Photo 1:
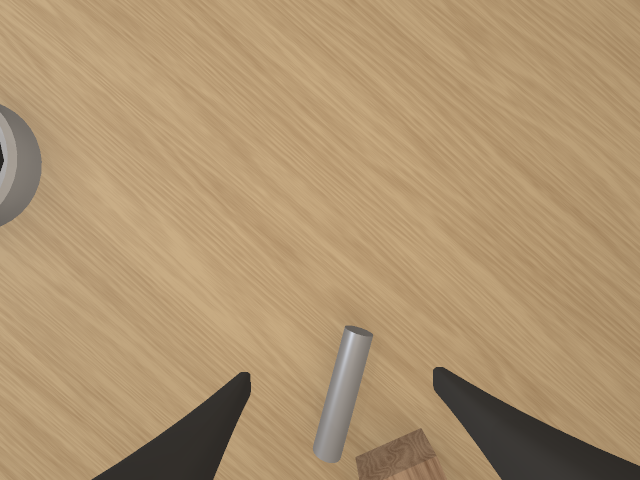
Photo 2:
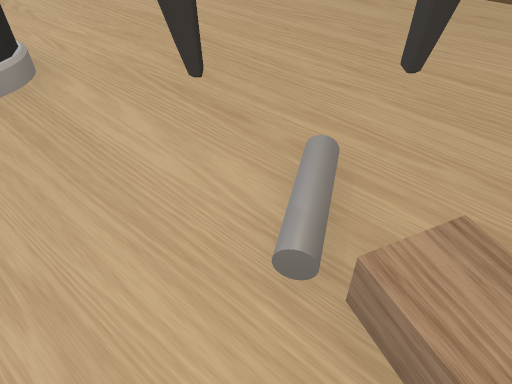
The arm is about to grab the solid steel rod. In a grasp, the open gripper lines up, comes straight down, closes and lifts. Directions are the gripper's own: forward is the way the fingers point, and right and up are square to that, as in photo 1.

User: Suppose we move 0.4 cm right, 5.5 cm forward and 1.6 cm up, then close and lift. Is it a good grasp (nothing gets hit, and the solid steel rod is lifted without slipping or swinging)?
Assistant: No

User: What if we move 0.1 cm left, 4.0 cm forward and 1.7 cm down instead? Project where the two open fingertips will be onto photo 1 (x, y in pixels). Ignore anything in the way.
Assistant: (263, 381) and (407, 377)

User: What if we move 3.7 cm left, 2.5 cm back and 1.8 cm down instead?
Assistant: (145, 458) and (366, 452)
